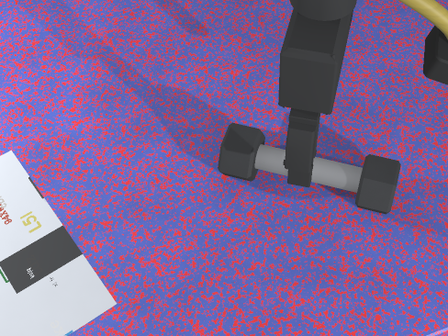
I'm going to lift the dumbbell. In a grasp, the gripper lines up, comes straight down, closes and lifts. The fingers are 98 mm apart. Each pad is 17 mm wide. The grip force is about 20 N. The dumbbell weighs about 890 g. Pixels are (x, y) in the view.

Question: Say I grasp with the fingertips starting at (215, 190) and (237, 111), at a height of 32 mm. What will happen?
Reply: It slips out of the fingers as they lift.
